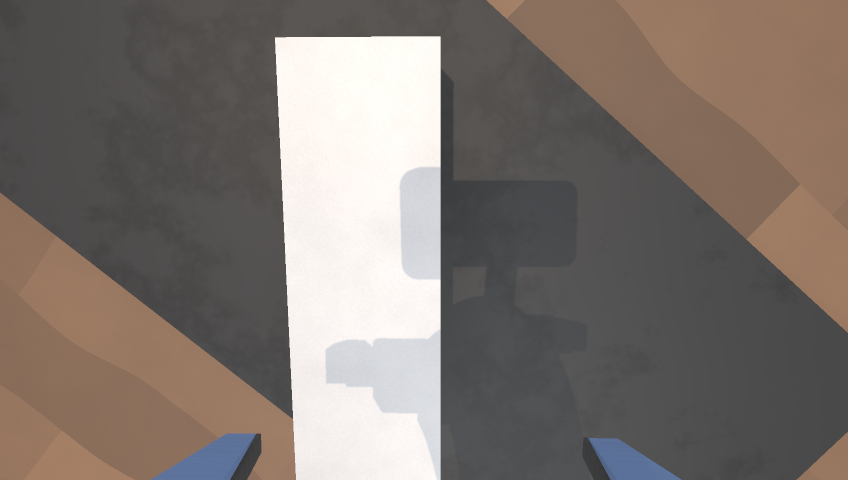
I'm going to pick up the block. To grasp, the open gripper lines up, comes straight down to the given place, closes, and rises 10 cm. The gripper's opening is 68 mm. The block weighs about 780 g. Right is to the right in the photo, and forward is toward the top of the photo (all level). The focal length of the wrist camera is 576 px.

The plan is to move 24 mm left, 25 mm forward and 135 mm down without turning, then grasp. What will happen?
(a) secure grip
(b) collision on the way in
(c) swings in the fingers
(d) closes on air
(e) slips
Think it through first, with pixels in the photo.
Open fingertips: (291, 229) and (447, 231)
Their height above the table: 54 mm
Way in: clear.
The fingers overlap it by 25 mm from their tips.
Width at the pads: 60 mm
Once gripped, the pads press on it head-on.
Weight: about 780 g
Center of mass: (372, 254), 13 mm horizontally from the middle of where it's gripped
The pads can hold that.
Answer: a

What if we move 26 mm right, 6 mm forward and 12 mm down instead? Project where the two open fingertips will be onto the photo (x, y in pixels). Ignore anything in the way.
(389, 391) and (683, 395)

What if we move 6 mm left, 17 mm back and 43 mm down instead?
(285, 420) and (519, 423)

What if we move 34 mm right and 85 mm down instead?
(422, 318) and (612, 321)
